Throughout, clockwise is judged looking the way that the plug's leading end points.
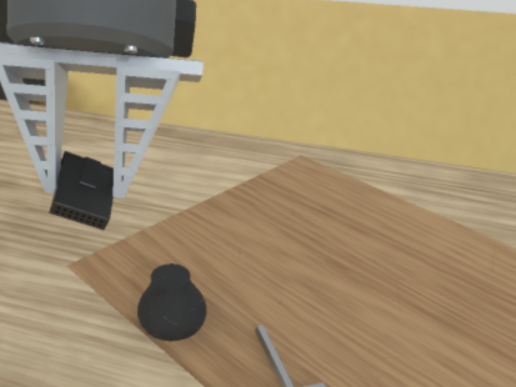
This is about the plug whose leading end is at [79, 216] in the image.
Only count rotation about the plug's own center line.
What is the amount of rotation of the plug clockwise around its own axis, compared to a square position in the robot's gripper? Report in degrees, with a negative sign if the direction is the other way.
-20.4
